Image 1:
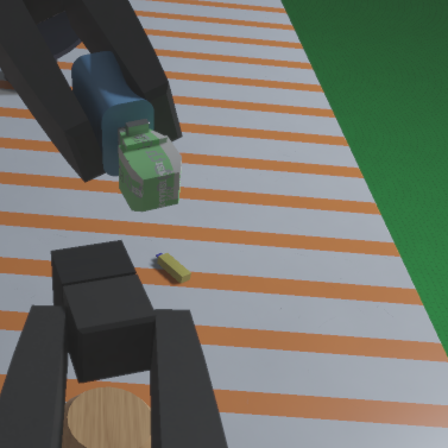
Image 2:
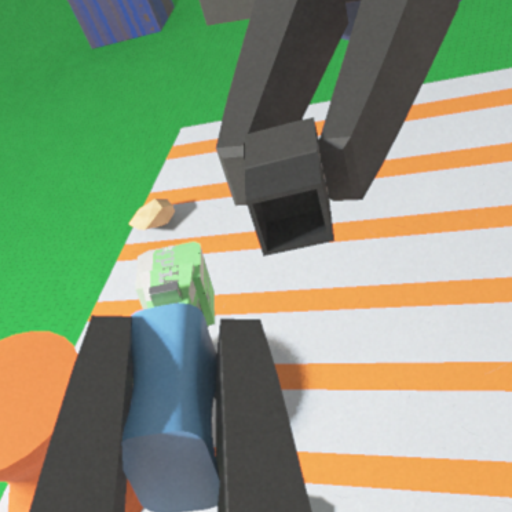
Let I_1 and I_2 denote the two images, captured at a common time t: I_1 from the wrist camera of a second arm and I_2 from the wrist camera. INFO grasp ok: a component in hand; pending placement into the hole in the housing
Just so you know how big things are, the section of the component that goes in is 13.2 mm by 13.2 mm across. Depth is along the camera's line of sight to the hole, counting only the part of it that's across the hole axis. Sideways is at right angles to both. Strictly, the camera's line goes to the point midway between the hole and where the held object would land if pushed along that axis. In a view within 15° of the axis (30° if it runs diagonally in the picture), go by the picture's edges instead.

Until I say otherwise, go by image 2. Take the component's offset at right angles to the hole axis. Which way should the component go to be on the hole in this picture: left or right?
right

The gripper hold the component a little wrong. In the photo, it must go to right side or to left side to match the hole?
Right side

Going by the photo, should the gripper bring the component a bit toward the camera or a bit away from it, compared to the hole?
A bit away from the camera, 2.0 mm.

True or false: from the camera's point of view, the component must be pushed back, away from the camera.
True

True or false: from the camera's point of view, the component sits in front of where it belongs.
True

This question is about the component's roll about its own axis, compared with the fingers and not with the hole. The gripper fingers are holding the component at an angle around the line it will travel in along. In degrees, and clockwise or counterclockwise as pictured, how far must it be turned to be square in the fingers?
16.0 degrees, clockwise

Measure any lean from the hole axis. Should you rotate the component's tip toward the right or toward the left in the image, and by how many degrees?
Toward the right, 2.1°

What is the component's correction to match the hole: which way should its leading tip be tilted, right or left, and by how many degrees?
Right, 2.1 degrees

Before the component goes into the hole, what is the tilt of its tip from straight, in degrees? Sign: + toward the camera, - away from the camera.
-2.2°

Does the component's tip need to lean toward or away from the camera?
It needs to lean toward the camera.

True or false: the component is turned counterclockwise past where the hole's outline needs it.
False

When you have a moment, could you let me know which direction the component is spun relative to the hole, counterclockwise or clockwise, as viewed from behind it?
Clockwise

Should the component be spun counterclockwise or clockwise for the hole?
Counterclockwise
